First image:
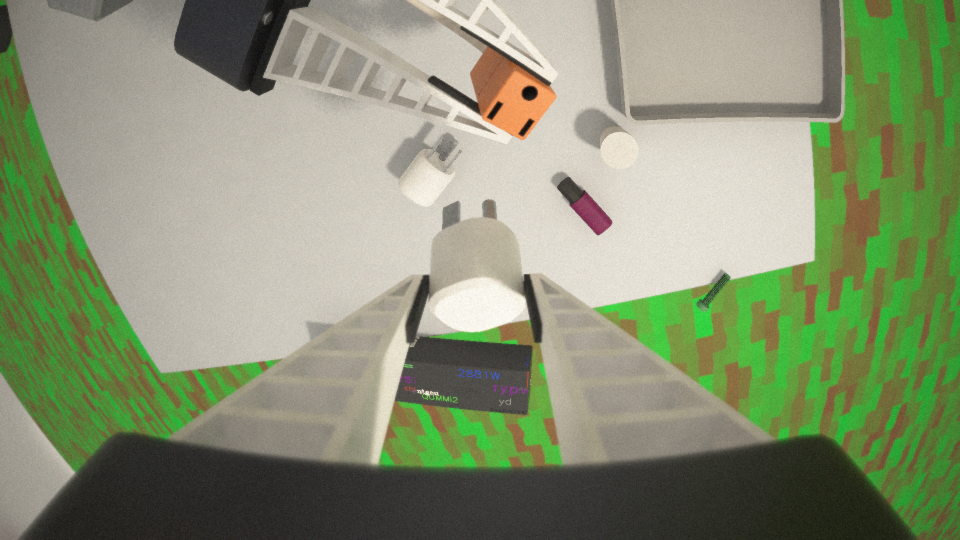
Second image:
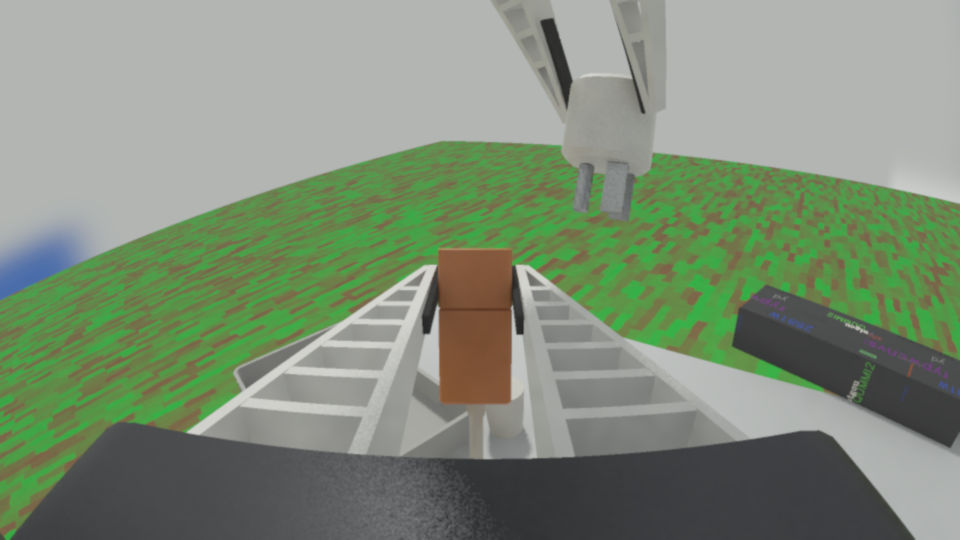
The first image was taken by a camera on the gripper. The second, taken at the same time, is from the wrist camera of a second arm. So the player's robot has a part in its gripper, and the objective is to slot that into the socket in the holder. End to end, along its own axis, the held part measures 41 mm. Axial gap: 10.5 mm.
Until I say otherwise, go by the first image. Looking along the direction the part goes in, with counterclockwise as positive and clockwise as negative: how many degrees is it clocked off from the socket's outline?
-26°
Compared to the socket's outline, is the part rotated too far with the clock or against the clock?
with
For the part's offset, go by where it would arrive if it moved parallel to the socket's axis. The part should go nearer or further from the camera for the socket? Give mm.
Nearer, 28.0 mm.
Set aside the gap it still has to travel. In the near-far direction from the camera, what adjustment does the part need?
Move it nearer the camera.
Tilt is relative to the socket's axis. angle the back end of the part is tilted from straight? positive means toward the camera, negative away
-7°
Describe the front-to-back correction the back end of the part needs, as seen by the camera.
Leaning toward the camera
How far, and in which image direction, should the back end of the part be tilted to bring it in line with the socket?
7° to the right
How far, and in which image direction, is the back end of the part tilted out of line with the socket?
7° to the left
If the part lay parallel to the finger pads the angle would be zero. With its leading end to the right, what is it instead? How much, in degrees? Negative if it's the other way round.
-2
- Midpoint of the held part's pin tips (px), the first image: [474, 209]
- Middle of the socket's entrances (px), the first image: [519, 107]
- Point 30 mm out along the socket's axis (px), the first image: [539, 151]
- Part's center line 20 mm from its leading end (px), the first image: [475, 254]
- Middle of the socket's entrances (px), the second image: [475, 248]
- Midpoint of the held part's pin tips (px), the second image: [598, 214]
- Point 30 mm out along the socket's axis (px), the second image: [475, 145]
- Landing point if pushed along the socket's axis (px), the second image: [598, 249]
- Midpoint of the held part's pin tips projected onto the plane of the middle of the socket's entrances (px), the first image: [471, 192]
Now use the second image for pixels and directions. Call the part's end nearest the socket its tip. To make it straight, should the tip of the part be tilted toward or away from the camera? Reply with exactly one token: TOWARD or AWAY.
AWAY
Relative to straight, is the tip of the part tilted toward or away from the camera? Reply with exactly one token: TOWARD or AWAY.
TOWARD
